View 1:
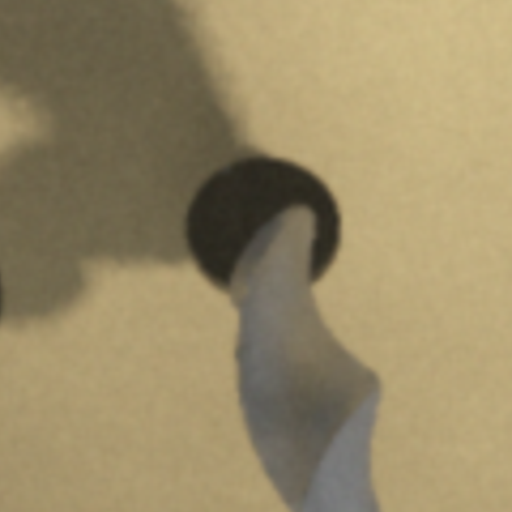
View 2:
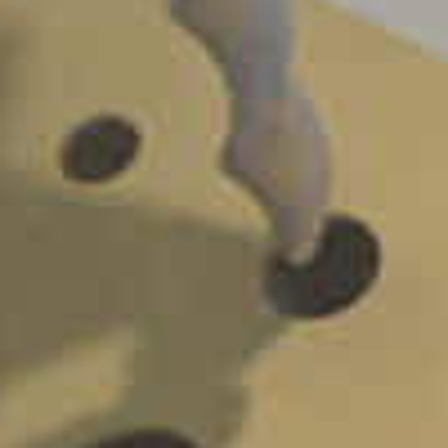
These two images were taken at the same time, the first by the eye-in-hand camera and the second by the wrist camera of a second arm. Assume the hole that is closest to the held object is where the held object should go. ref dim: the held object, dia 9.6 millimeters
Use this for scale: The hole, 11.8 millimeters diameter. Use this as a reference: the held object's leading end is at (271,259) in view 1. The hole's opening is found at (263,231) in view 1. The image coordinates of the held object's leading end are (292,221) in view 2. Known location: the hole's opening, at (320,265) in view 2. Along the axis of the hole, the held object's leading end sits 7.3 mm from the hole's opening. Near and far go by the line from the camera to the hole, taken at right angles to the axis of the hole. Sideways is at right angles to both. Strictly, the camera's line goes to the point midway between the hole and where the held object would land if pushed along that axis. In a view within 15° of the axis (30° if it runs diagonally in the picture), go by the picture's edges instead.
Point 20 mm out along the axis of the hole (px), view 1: (275,357)
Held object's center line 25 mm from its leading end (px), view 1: (330,461)
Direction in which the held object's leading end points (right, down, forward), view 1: [-0.17, -0.66, 0.73]
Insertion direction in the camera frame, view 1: [-0.07, -0.60, 0.80]
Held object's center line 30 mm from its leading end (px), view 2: (239,42)
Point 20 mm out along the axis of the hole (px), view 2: (257,163)
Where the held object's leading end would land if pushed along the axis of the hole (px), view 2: (315,257)
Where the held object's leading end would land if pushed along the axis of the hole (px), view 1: (267,216)

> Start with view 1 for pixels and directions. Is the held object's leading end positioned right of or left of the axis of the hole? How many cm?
Right, 0.04 cm

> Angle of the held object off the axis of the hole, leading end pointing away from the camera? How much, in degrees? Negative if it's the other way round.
-6

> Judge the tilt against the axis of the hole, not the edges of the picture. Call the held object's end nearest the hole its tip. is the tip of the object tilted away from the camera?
no

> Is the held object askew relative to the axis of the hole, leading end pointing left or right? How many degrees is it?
Left, 6°

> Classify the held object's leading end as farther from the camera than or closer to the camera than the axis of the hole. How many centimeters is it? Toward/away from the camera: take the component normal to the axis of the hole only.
Closer, 0.11 cm

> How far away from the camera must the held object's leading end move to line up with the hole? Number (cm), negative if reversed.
+0.11
